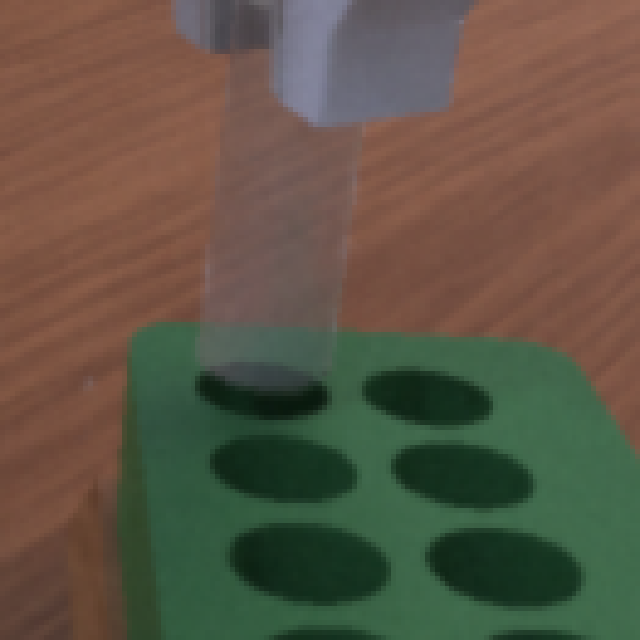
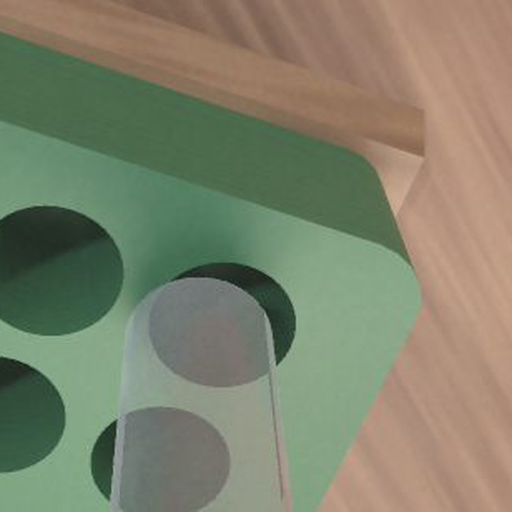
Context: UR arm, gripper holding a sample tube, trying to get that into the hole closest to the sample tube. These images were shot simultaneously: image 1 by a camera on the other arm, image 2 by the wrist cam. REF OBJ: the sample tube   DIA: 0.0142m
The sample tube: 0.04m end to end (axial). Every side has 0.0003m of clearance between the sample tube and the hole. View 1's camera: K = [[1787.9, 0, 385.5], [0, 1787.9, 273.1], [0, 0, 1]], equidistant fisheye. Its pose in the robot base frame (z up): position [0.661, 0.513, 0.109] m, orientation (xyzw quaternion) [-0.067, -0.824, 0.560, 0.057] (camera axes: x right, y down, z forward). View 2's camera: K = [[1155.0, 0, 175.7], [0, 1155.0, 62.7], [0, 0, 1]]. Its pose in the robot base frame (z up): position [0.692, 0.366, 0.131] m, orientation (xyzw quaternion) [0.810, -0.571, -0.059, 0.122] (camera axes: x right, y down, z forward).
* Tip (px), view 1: [263, 367]
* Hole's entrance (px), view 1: [263, 389]
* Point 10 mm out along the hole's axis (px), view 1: [272, 304]
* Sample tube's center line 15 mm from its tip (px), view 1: [279, 235]
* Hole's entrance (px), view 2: [222, 326]
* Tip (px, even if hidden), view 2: [198, 335]
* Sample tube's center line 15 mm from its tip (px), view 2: [199, 437]
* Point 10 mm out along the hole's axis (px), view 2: [226, 388]
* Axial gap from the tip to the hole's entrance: 4 mm
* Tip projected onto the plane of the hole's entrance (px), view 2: [197, 312]
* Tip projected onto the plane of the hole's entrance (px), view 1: [259, 401]
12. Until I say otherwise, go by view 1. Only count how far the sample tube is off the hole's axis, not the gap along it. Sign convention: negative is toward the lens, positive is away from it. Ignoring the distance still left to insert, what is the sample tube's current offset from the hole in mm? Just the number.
-3
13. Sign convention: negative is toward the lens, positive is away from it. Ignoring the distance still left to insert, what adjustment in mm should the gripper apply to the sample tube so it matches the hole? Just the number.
3
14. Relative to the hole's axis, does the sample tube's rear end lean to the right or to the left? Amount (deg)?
Right, 0.2 degrees
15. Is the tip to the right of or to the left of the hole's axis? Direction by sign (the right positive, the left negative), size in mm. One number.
0
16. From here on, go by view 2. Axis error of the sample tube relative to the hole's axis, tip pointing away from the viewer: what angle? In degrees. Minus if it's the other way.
0.3
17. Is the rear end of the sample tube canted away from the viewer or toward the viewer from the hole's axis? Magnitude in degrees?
Toward, 0.3 degrees
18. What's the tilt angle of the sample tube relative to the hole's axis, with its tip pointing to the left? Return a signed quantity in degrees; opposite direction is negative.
-0.9
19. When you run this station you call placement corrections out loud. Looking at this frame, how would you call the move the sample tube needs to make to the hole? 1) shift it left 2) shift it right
2
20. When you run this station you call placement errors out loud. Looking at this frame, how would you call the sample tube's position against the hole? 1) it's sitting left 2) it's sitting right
1
